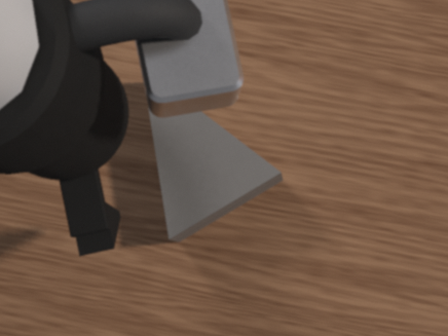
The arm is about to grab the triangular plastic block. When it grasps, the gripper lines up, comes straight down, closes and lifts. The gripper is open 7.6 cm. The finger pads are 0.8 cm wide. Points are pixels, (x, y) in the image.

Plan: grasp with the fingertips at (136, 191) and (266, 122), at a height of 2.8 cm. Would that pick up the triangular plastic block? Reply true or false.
true
